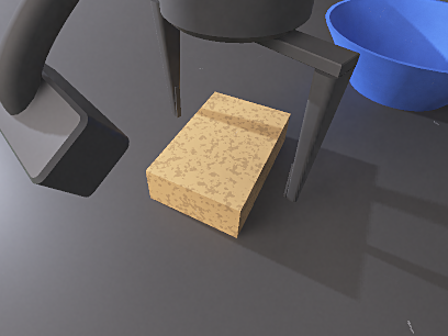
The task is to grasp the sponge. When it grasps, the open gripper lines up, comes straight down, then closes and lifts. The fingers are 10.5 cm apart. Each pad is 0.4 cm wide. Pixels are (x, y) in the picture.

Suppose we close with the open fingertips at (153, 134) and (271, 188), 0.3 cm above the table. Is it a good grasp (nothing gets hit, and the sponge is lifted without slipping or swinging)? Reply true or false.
true
